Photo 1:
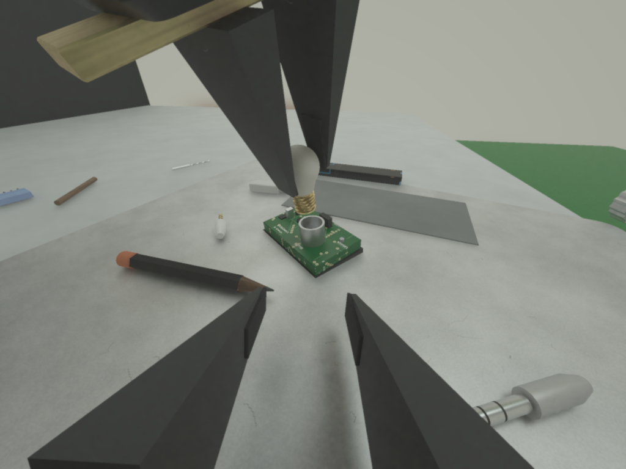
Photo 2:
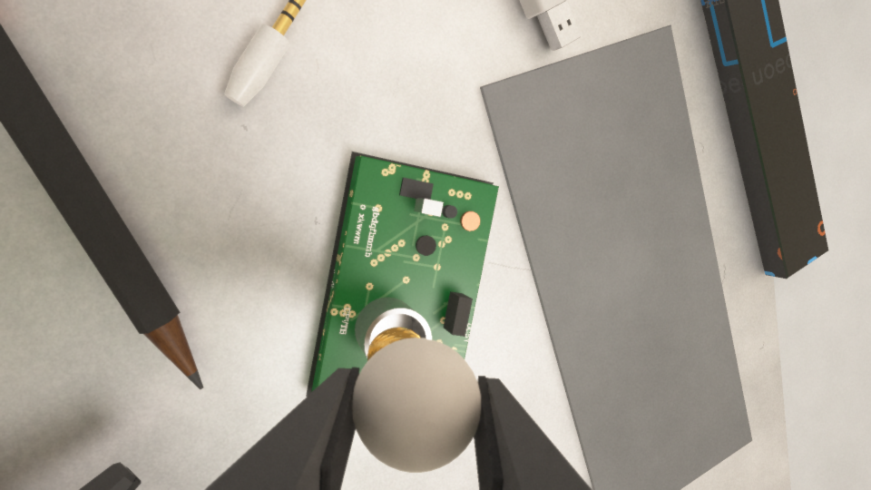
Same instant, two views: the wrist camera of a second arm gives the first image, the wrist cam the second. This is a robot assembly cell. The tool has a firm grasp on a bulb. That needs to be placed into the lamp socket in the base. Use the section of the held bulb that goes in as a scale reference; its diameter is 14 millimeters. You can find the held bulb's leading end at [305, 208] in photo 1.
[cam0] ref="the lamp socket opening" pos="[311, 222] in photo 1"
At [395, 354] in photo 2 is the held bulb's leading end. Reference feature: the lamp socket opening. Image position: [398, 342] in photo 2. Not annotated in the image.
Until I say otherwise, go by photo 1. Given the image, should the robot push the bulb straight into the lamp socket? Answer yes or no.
No. Tilt the bulb's rear end 3° right and 5° away from the camera, pivoting on its leading end. Shift the bulb 3.2 mm right and 2.0 mm away from the camera. Then slide it straight in.
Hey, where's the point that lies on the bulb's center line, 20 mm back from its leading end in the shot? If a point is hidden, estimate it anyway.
[300, 181]
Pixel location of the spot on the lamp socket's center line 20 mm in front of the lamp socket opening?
[309, 196]
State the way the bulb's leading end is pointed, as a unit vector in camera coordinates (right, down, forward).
[0.11, 0.73, 0.67]
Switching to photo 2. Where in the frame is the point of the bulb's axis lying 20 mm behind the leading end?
[409, 385]
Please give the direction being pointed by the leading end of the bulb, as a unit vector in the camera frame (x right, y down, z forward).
[-0.20, -0.11, 0.97]
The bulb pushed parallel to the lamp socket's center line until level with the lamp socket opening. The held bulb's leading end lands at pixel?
[384, 340]
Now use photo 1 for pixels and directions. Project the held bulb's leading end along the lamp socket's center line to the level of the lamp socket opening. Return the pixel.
[307, 224]
